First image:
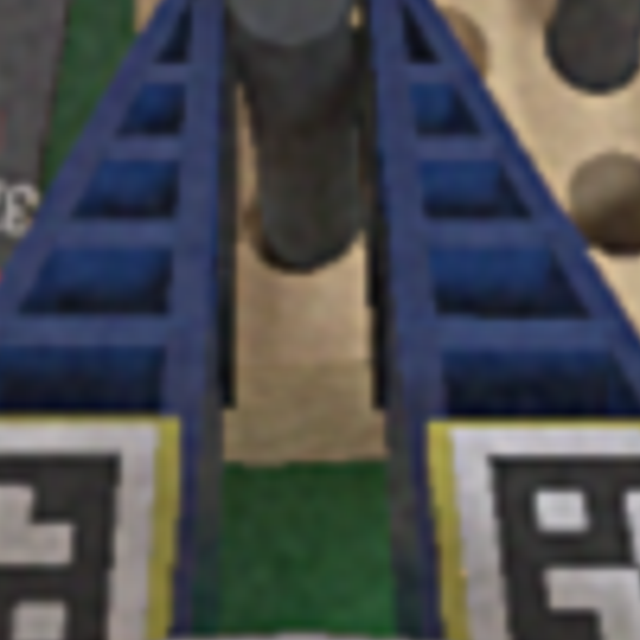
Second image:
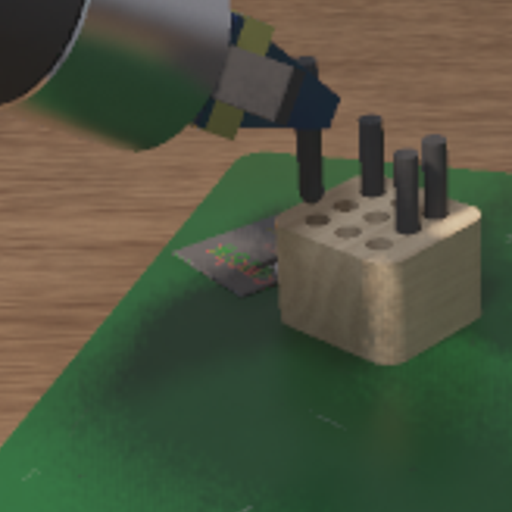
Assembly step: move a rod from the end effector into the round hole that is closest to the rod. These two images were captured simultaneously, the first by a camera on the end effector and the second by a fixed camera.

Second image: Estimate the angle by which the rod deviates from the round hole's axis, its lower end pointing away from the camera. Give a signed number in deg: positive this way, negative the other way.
-2
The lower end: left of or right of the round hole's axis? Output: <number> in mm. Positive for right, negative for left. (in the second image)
-1.2
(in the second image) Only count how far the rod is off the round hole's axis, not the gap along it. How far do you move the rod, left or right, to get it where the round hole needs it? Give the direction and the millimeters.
1.2 mm right
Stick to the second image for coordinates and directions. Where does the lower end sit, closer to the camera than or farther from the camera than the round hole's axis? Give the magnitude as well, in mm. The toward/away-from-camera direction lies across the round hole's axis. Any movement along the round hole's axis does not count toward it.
3.1 mm closer
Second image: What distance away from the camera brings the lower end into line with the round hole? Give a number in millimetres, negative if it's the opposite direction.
3.1
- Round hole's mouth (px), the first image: (296,221)
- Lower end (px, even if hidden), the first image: (314,230)
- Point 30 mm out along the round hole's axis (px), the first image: (293,98)
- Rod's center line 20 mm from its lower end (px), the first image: (305,142)
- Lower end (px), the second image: (312,202)
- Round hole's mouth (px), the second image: (316,220)
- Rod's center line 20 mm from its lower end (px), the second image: (309,145)
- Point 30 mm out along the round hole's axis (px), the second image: (312,136)
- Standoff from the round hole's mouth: 7.8 mm
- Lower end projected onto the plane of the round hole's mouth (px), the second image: (313,224)
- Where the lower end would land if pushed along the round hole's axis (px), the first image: (314,258)
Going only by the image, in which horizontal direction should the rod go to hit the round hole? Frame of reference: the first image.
Leftward
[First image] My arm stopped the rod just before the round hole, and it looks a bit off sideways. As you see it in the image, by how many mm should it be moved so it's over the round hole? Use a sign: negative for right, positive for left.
+1.5 mm
